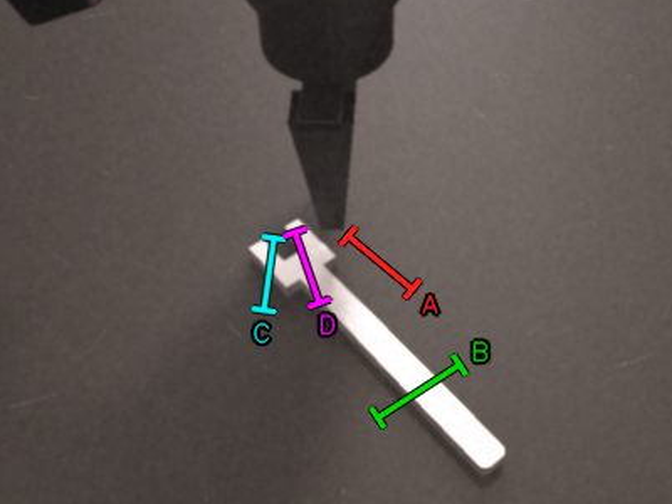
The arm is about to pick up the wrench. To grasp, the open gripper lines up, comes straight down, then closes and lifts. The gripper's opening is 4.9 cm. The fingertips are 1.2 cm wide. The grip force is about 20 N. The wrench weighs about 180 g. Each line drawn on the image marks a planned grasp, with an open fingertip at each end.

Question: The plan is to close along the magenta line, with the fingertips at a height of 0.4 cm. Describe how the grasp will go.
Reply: A finger hits the wrench on the way in.
